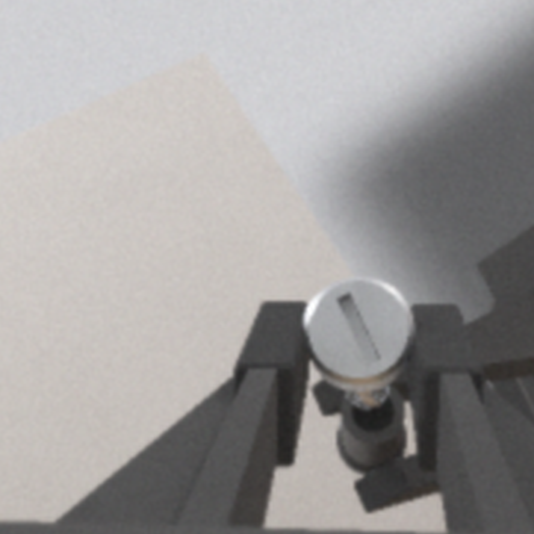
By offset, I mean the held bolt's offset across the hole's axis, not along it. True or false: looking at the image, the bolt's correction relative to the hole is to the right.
True

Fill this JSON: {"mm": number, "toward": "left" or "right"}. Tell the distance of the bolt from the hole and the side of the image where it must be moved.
{"mm": 1.2, "toward": "right"}

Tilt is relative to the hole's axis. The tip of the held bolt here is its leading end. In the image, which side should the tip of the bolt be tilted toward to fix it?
Left

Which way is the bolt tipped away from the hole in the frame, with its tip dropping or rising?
rising

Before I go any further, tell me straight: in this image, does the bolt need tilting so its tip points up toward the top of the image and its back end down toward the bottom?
No

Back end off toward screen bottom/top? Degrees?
Toward screen bottom, 2.6°
